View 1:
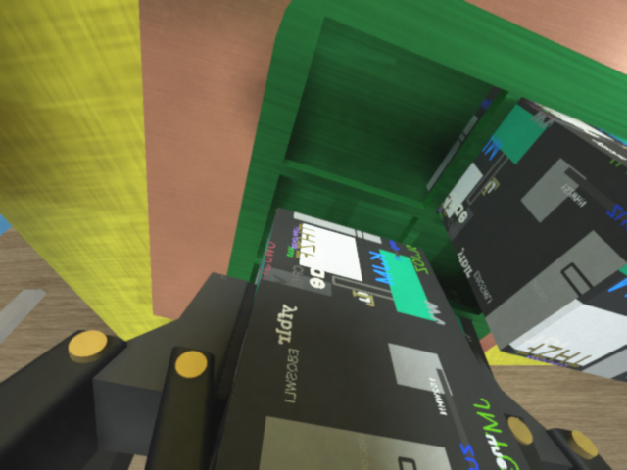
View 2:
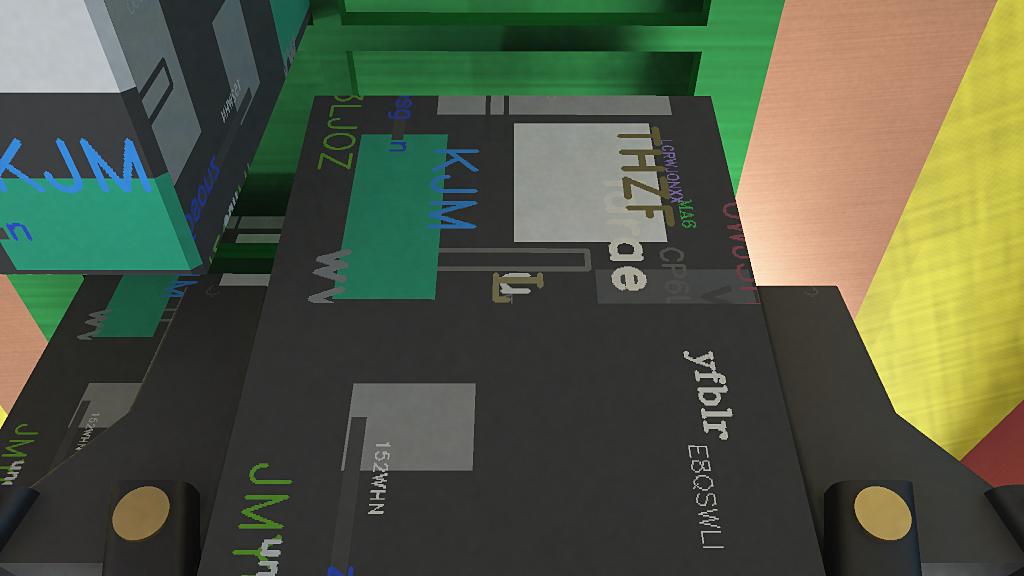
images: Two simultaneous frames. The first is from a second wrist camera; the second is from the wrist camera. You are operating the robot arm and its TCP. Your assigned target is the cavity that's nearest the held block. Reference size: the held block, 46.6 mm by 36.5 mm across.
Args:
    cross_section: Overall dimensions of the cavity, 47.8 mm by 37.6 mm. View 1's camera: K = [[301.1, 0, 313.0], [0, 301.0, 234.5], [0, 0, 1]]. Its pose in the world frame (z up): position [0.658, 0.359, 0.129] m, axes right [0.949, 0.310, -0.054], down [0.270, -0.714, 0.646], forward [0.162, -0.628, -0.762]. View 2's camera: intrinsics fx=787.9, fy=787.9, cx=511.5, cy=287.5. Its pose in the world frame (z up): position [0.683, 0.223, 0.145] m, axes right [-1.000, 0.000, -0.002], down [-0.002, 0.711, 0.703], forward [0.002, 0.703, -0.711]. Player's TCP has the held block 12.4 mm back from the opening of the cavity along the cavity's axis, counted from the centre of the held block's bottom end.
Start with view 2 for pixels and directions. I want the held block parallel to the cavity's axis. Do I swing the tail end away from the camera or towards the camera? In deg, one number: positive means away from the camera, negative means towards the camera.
-7
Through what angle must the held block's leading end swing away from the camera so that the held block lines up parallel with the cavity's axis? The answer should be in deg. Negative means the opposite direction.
7
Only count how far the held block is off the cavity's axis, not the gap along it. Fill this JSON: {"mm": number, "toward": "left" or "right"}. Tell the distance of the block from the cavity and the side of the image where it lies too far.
{"mm": 1.4, "toward": "left"}
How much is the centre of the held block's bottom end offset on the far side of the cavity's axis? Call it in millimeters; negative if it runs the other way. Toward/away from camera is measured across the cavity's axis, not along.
-3.4
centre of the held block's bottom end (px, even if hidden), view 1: (331, 271)
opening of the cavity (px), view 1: (331, 239)
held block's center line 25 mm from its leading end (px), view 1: (335, 333)
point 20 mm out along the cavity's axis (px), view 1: (331, 281)
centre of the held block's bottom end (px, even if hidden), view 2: (512, 199)
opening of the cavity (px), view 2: (522, 166)
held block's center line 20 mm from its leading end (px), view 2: (512, 318)
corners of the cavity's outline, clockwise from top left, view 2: (345, 51), (702, 51), (664, 258), (379, 258)
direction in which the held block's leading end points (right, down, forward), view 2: [0.00, -0.79, 0.62]
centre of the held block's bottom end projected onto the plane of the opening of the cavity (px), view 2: (512, 147)
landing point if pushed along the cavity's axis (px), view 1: (332, 246)
